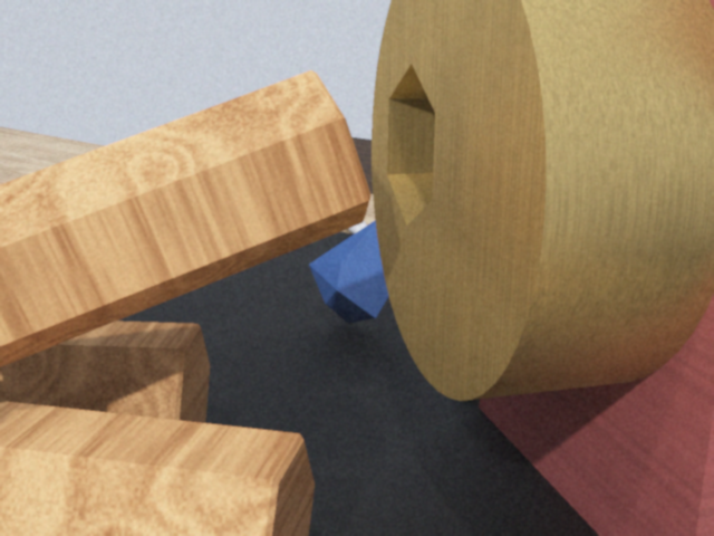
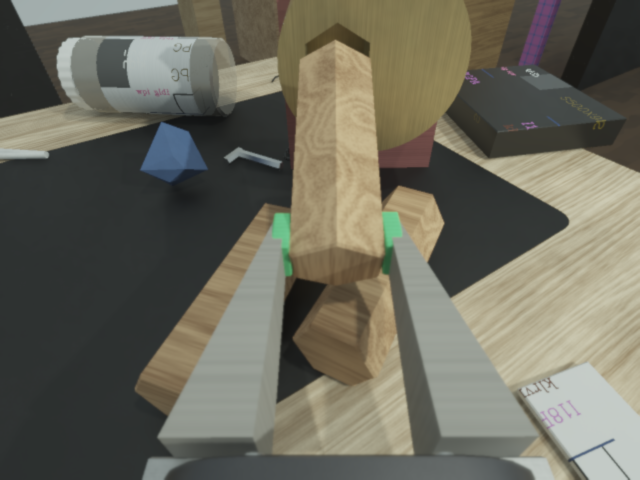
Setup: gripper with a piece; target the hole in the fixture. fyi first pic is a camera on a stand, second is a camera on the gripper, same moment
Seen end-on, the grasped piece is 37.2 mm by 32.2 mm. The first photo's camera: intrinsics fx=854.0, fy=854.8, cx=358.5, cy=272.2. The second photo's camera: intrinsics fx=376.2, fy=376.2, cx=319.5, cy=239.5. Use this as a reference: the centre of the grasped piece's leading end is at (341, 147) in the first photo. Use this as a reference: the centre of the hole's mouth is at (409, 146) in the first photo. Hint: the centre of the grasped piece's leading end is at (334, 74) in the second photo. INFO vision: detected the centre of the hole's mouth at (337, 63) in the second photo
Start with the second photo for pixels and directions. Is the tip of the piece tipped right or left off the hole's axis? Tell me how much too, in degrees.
right, 3°
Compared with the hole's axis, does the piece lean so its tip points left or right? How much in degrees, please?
right, 3°
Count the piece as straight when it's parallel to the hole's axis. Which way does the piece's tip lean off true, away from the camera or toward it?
Toward
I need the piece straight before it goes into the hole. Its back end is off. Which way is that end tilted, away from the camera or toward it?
Away from the camera.
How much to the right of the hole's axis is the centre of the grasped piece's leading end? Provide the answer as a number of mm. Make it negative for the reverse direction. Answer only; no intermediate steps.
-2
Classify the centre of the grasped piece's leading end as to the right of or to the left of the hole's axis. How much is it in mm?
left, 2 mm
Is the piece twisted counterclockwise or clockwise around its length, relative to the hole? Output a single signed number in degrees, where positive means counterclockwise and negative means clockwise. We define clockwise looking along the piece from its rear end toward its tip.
0
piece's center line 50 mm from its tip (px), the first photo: (133, 227)
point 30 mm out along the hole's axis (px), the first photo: (281, 150)
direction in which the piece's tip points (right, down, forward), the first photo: [0.92, -0.37, 0.14]
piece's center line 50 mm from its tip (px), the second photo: (335, 156)
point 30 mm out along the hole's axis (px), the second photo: (339, 86)
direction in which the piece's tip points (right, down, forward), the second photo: [0.01, -0.89, 0.46]
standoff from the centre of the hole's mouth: 16 mm
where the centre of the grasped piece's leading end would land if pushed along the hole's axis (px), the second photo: (334, 63)
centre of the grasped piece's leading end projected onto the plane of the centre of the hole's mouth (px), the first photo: (406, 145)
